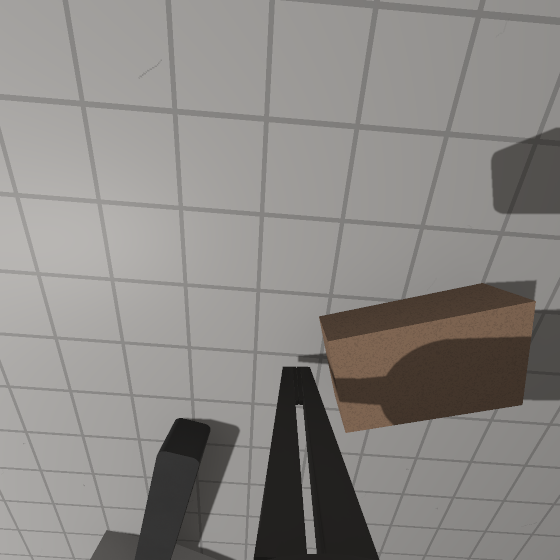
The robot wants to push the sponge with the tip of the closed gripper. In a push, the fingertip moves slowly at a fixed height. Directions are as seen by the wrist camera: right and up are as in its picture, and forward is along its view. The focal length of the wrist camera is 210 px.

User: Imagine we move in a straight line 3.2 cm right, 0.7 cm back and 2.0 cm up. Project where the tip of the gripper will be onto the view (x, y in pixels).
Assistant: [350, 340]

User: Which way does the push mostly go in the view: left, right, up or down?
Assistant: right

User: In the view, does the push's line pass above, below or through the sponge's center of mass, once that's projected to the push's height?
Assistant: Above it

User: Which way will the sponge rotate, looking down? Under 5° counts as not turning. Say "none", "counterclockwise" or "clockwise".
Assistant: clockwise

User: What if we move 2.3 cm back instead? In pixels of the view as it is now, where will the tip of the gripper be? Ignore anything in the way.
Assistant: [299, 386]

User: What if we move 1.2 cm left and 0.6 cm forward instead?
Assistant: [276, 364]
